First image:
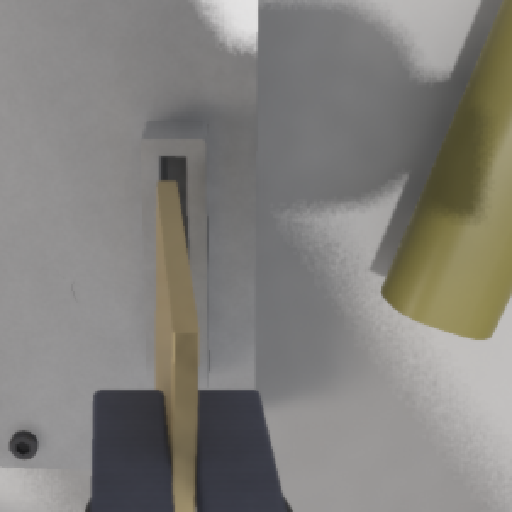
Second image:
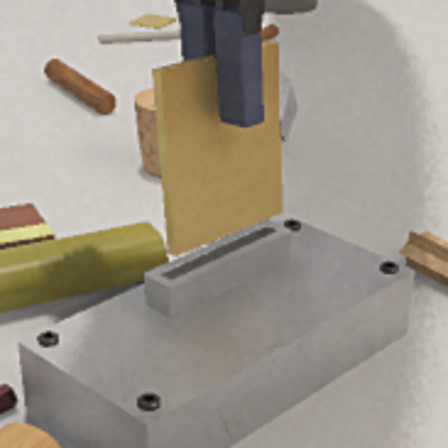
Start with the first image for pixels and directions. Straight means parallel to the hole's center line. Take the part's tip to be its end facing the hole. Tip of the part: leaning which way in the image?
Left
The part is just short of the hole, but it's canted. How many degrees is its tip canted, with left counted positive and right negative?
+6°
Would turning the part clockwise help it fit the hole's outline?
No.
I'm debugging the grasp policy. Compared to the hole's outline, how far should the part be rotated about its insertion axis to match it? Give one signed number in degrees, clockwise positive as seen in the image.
-2°
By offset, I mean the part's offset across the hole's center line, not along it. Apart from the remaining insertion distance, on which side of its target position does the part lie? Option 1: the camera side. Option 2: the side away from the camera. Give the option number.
2
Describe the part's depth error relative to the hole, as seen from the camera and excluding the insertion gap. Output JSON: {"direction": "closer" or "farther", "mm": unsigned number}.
{"direction": "farther", "mm": 1.2}
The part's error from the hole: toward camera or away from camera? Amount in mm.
Away from camera, 1.2 mm.
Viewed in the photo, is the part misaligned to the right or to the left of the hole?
Left
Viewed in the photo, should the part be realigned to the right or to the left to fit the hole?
Right
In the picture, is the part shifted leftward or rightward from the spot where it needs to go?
It's shifted leftward.
